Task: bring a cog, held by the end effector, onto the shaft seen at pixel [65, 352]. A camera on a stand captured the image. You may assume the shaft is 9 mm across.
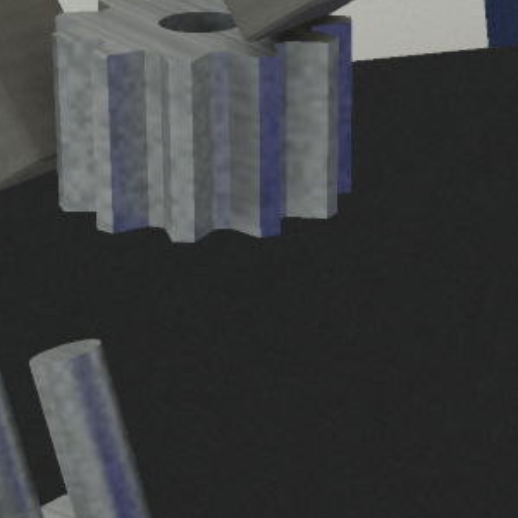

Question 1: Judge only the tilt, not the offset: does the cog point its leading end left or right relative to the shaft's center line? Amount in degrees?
left, 13 degrees
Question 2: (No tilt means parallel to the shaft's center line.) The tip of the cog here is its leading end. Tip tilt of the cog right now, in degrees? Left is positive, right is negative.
+13°
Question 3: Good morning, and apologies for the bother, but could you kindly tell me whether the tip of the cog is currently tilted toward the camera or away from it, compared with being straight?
Away
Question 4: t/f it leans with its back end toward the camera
true
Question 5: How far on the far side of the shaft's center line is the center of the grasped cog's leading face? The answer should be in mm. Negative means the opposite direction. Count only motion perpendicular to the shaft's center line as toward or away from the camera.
-17
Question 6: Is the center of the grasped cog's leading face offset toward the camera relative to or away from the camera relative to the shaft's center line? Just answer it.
toward
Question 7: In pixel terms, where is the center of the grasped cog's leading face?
[203, 191]
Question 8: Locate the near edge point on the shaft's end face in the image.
[65, 359]
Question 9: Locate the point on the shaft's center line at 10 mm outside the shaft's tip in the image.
[41, 273]
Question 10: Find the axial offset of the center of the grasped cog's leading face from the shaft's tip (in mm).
17 mm
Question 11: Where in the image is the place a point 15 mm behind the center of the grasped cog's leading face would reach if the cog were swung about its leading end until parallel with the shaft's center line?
[168, 61]
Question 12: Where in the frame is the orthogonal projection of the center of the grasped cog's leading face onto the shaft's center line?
[26, 220]
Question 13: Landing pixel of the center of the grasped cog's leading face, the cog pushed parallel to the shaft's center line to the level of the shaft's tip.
[242, 332]
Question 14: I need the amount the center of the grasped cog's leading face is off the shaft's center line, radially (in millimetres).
26 mm
